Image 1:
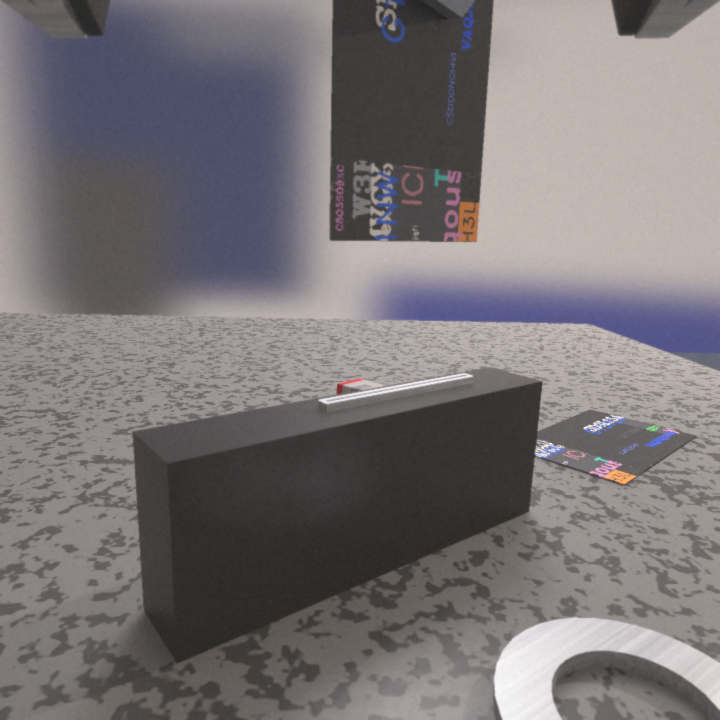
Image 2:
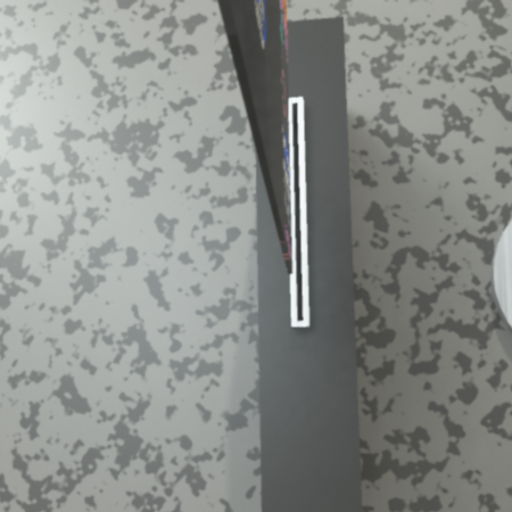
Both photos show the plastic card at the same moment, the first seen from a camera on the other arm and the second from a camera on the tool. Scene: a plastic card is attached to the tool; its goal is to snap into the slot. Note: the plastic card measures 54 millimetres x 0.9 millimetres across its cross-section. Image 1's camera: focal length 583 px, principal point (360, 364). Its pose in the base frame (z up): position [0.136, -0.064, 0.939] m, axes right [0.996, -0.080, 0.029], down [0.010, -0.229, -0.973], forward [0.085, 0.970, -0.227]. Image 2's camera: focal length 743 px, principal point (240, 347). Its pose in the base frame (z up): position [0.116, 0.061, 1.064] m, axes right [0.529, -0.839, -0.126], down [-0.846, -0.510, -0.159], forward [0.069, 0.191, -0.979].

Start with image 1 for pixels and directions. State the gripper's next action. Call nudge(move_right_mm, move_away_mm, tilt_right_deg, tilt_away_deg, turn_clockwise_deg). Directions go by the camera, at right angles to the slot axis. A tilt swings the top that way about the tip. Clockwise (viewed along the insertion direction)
nudge(-0.1, 0.2, 0, 0, 0)
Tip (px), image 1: (410, 241)
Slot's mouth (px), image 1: (402, 386)
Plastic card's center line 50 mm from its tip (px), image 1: (419, 44)
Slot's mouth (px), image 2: (297, 209)
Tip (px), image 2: (287, 131)
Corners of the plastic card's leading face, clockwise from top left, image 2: (281, 4), (286, 4), (292, 266), (287, 267)
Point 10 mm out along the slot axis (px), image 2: (295, 194)
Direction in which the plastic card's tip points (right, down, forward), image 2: [0.13, 0.16, 0.98]
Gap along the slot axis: 42.0 mm
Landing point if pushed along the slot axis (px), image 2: (298, 209)
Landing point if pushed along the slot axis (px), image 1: (403, 387)
